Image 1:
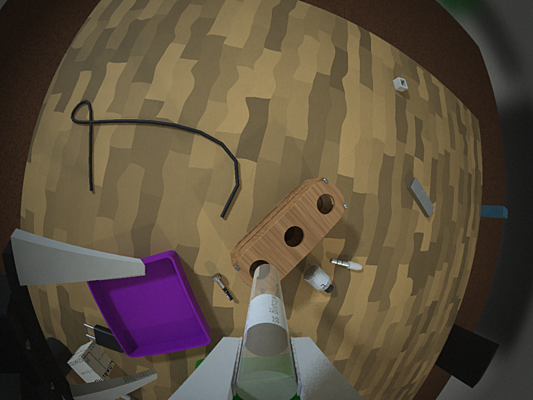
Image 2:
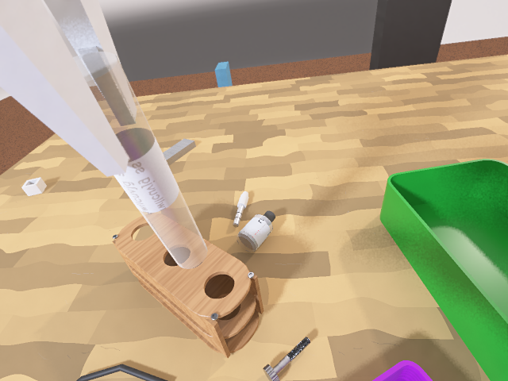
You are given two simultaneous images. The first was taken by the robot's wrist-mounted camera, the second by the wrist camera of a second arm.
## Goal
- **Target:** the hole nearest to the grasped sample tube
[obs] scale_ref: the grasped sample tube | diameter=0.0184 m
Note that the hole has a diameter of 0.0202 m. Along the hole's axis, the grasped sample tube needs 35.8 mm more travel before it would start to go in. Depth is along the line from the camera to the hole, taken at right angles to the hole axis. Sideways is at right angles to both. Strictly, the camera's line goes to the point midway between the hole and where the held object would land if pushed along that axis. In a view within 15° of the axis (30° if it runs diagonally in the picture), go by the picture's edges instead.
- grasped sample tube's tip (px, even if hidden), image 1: (266, 275)
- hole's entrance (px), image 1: (260, 270)
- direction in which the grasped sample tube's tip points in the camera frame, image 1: [0.00, 0.00, 1.00]
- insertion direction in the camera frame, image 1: [-0.22, -0.01, 0.98]
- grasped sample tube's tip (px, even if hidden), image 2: (191, 254)
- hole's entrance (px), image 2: (219, 284)
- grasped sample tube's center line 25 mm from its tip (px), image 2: (178, 230)
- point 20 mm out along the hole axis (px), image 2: (212, 265)
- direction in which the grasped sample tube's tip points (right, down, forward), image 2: [0.10, 0.64, 0.77]
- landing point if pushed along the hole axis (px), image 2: (206, 290)
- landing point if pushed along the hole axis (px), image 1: (257, 261)
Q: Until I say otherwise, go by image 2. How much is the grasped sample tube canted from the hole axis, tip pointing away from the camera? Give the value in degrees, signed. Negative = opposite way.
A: 12
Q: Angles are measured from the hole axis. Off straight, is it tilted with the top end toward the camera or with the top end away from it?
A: Top toward
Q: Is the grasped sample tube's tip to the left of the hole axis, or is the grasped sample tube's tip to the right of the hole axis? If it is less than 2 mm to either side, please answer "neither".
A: left
